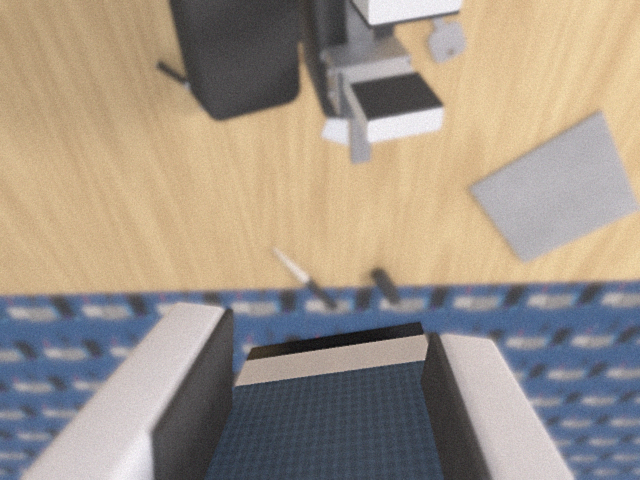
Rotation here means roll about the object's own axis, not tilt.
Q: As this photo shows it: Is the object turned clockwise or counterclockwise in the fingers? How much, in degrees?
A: 18 deg counterclockwise
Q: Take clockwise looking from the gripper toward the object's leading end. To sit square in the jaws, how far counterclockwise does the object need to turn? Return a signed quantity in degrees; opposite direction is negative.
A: -18
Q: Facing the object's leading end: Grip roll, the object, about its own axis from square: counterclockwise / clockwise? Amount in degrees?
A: 18 deg clockwise
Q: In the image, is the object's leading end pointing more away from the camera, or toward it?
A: away
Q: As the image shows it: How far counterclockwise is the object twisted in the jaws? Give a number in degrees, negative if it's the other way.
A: 18
